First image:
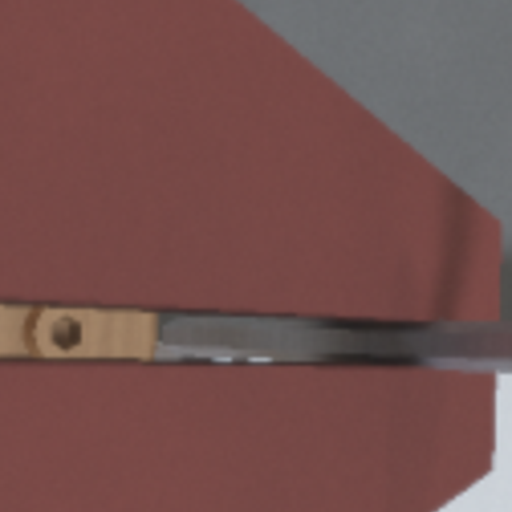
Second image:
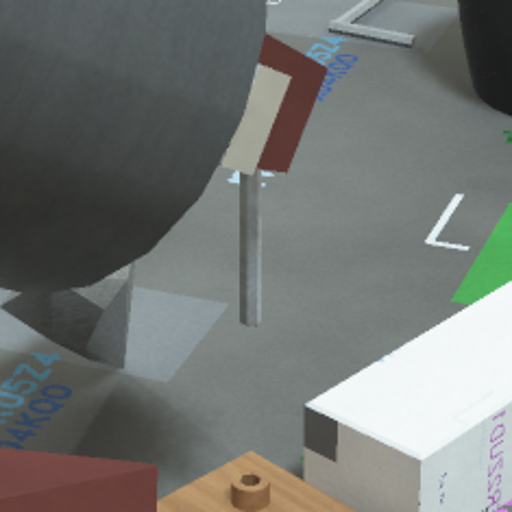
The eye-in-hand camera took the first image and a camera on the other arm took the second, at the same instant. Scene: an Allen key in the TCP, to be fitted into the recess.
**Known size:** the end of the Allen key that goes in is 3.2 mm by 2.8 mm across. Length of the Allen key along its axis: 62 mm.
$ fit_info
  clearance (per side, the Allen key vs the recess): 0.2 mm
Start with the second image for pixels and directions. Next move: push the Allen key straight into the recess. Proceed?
Yes. It's lined up and straight, so guide it straight in.
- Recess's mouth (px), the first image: (66, 332)
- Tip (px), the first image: (177, 336)
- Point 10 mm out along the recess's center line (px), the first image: (101, 334)
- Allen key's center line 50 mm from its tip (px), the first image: (463, 345)
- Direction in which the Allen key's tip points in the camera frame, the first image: [-0.48, -0.03, 0.88]
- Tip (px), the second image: (250, 322)
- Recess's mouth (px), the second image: (250, 480)
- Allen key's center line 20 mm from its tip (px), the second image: (250, 203)
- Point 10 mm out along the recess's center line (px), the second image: (250, 426)
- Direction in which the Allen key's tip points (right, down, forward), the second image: [0.03, 0.88, 0.47]
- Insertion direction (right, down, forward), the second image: [0.03, 0.88, 0.47]
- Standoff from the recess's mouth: 28.6 mm
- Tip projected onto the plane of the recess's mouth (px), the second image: (250, 479)
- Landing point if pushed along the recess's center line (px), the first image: (67, 332)
